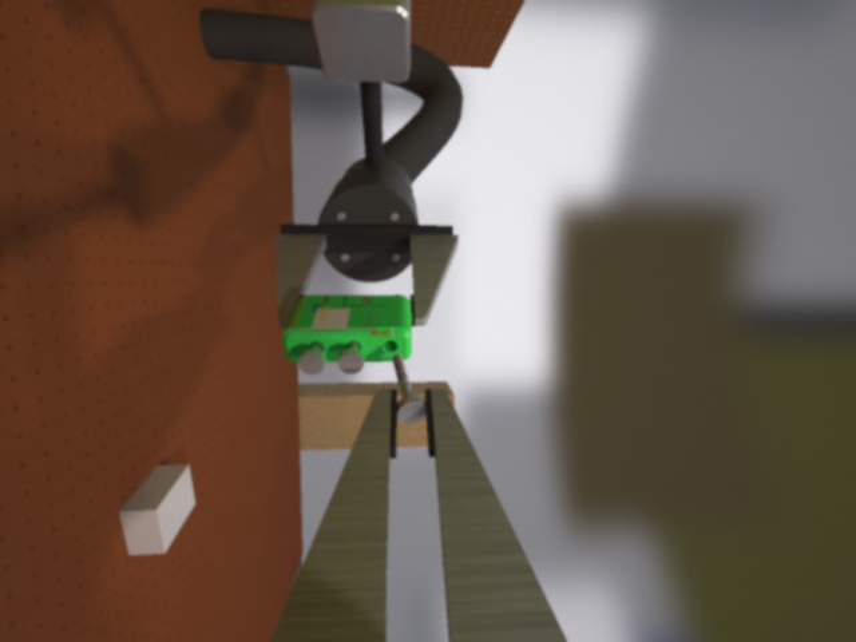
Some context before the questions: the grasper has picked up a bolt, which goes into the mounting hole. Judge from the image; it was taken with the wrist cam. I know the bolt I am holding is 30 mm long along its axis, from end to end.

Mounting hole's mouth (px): (390, 346)
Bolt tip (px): (397, 358)
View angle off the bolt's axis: 37°
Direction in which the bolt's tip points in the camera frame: [-0.22, -0.51, 0.83]
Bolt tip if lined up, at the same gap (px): (389, 362)
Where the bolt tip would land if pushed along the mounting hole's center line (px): (397, 342)
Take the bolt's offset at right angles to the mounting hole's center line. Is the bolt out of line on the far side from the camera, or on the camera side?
On the camera side, 2.2 mm.
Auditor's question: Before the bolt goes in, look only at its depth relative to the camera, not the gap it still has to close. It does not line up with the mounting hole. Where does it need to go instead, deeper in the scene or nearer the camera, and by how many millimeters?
Deeper in the scene, 2.2 mm
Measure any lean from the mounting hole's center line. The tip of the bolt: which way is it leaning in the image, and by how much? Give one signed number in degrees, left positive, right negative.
9°
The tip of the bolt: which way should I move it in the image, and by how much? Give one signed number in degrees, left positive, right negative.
-9°
